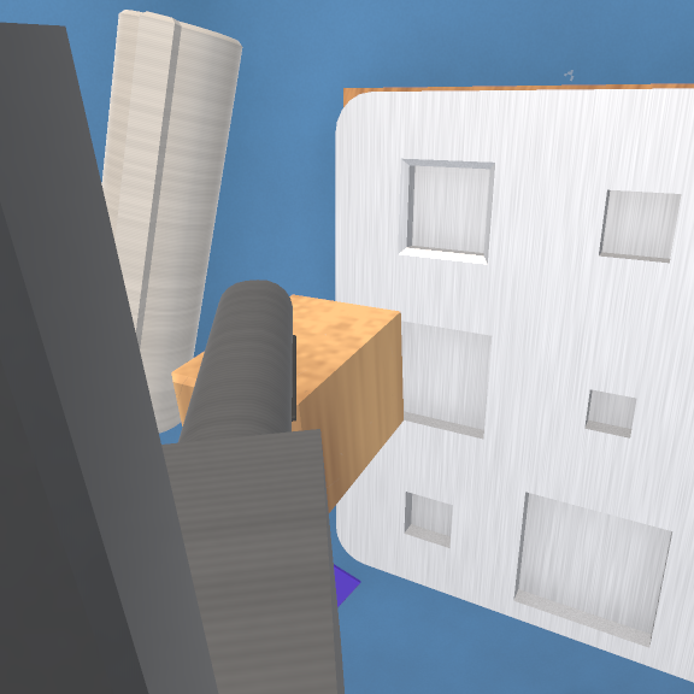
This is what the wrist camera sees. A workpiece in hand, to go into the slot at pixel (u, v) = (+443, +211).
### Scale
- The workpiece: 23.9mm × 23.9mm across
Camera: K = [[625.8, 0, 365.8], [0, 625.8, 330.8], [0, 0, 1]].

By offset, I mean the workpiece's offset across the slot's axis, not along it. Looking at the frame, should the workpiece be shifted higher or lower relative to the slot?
Higher
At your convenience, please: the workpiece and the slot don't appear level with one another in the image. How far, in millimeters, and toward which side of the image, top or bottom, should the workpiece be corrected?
Toward the top, 21.8 mm
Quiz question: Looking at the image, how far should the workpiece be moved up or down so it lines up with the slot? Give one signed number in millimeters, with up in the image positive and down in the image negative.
+21.8 mm
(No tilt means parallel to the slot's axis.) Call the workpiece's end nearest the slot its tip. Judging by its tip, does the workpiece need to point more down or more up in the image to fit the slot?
down
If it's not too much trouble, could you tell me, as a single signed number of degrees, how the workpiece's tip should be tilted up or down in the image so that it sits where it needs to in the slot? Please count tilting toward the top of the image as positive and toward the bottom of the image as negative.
-7°
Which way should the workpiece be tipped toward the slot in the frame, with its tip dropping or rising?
dropping
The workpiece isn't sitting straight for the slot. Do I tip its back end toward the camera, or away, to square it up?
Toward
